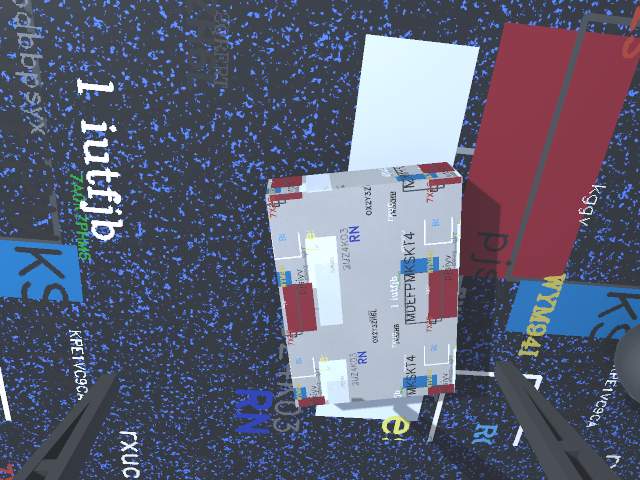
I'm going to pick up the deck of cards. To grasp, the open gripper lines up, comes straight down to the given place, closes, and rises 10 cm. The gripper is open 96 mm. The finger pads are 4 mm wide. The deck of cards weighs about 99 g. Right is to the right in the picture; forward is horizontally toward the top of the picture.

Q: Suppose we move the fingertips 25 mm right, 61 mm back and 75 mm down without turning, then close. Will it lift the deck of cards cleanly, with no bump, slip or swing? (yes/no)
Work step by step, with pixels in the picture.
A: Open fingertips: [256, 374] and [468, 367]
Their height above the table: 4 mm
Way in: clear.
The fingers overlap it by 15 mm from their tips.
Width at the pads: 67 mm
Once gripped, the pads press on it head-on.
Weight: about 99 g
Center of mass: [367, 291], 46 mm horizontally from the middle of where it's gripped
The pads can hold that.
Answer: yes
